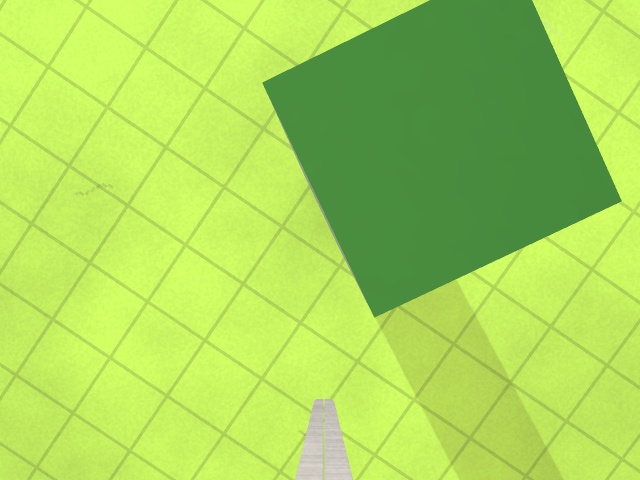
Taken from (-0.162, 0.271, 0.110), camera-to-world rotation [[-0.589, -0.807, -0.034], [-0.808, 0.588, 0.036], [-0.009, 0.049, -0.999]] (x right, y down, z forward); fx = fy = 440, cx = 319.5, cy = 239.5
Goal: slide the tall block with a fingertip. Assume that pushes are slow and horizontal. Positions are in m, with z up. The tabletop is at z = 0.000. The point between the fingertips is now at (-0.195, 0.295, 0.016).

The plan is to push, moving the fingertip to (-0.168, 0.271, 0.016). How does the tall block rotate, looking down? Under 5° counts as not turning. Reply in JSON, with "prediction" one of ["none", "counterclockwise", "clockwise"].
{"prediction": "clockwise"}

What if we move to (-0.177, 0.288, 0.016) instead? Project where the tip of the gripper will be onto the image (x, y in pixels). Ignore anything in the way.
(302, 322)
